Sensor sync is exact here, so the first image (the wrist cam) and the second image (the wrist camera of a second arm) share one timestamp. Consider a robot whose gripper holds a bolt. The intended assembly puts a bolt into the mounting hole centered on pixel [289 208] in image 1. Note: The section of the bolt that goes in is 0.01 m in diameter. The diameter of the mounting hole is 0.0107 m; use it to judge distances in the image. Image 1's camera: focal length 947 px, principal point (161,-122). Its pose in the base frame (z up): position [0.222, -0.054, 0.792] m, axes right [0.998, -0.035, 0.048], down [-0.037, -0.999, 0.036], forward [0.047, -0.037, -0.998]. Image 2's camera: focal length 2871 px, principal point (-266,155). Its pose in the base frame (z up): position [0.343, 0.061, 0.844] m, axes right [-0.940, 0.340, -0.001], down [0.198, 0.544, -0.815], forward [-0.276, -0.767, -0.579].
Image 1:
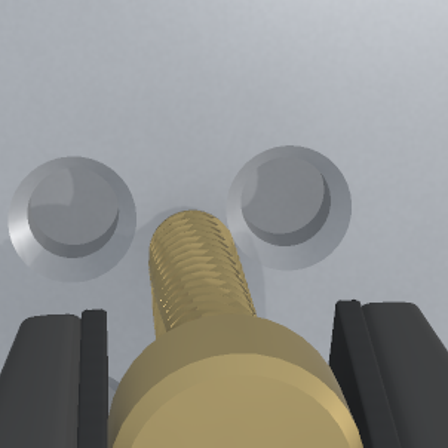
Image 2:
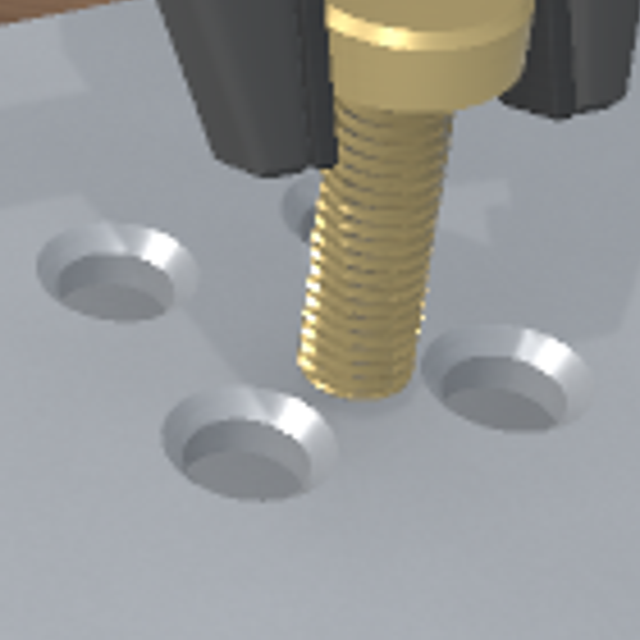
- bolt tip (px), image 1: (191,250)
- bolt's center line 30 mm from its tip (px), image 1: (223,410)
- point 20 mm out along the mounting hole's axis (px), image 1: (327,289)
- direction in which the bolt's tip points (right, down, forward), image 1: [-0.06, -0.04, 1.00]
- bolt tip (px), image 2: (354,366)
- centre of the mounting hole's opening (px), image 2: (249,442)
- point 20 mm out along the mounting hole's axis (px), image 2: (274,253)
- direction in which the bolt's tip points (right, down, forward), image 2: [0.01, 0.82, 0.58]
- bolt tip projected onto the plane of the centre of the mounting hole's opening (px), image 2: (351,387)
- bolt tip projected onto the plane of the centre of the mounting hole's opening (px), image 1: (189,242)
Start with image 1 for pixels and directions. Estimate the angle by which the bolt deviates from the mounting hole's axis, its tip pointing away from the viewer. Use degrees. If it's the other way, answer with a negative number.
-1
